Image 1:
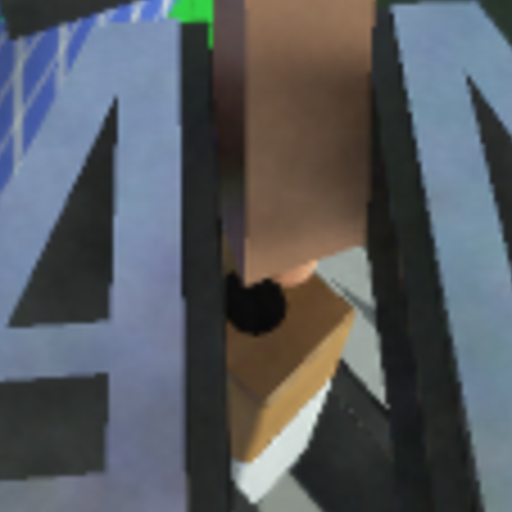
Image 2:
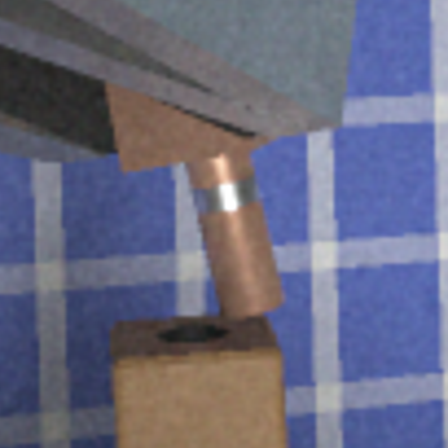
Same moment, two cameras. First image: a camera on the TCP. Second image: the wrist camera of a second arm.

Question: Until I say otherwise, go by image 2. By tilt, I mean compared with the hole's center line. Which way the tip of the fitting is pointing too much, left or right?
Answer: It points too much to the right.
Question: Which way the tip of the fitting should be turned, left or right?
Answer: It should be turned to the left.
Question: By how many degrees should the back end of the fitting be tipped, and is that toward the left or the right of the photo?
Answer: 10°, toward the right.
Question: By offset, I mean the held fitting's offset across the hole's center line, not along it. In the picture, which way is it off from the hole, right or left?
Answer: right
